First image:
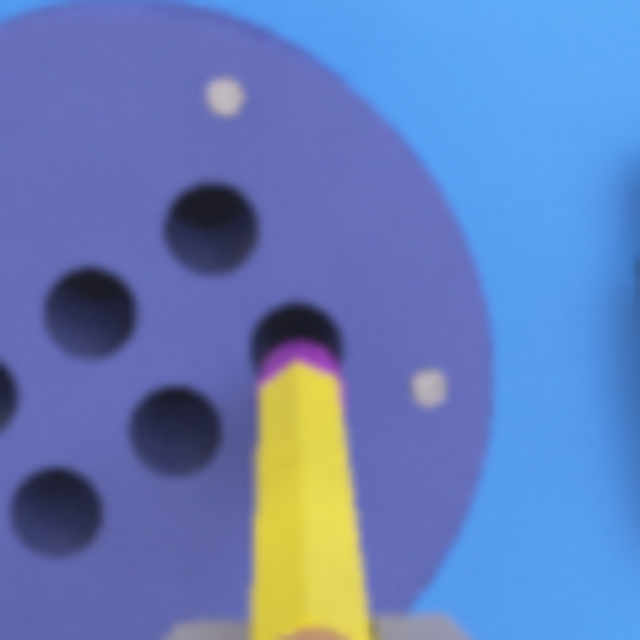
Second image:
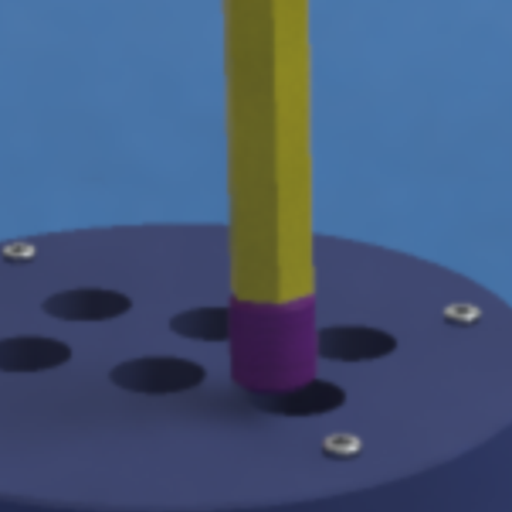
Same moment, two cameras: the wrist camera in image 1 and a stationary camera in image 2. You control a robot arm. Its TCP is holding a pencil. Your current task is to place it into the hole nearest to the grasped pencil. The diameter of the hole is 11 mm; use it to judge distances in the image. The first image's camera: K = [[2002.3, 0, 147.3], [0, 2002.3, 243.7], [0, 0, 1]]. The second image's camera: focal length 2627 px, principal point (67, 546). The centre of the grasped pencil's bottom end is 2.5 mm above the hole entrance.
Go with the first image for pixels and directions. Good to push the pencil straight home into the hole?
No. Swing the pencil's rear end 3 degrees right, pivoting on its leading end. Move the pencil 3.3 mm up in the image. Then push it straight in.
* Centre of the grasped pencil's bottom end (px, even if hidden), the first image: (300, 382)
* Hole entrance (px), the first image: (296, 348)
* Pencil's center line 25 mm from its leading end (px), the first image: (303, 437)
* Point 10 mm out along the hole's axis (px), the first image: (301, 368)
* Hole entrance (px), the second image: (296, 396)
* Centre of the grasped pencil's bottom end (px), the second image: (273, 382)
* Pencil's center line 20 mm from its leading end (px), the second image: (269, 204)
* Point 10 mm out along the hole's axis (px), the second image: (297, 310)
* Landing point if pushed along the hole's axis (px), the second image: (273, 403)
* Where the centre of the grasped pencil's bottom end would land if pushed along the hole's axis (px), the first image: (299, 377)
